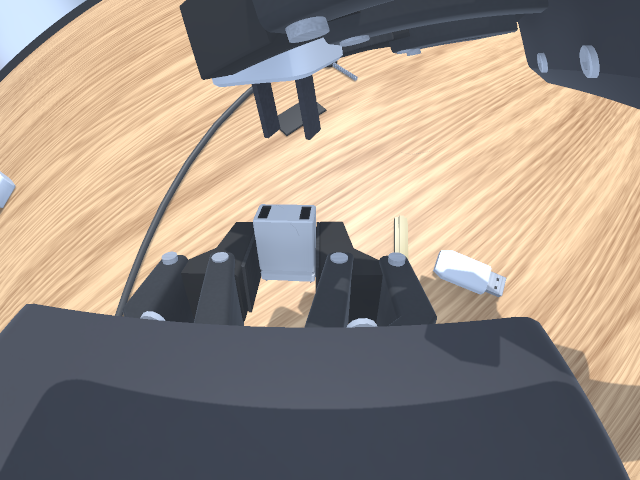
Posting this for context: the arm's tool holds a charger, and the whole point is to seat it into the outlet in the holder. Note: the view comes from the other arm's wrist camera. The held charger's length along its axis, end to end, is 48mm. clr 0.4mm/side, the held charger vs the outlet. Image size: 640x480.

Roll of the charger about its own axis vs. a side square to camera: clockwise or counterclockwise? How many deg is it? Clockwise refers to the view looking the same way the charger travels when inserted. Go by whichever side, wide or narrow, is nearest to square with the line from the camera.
33 degrees clockwise
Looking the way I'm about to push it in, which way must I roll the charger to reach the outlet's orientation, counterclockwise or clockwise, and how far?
Counterclockwise, 21°.
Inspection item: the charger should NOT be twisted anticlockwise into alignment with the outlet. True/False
False
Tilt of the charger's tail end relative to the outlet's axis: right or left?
Left
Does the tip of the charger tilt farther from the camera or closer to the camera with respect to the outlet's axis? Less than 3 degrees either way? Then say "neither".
Farther
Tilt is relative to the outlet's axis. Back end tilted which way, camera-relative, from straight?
Toward the camera.
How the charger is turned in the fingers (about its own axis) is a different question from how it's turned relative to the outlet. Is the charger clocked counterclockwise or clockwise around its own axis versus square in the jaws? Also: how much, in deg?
1 degree clockwise
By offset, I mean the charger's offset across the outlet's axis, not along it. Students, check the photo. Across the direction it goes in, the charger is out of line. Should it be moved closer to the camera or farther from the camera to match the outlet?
Farther
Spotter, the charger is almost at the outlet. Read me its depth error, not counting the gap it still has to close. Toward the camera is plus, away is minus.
+1.1 mm
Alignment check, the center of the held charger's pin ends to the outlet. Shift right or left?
Left
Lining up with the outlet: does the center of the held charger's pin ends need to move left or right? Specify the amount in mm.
3.5 mm left
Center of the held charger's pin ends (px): (292, 134)
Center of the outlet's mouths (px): (284, 212)
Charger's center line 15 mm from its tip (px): (282, 81)
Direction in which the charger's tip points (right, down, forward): [0.14, 0.74, 0.66]
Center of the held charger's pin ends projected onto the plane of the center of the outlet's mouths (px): (296, 213)
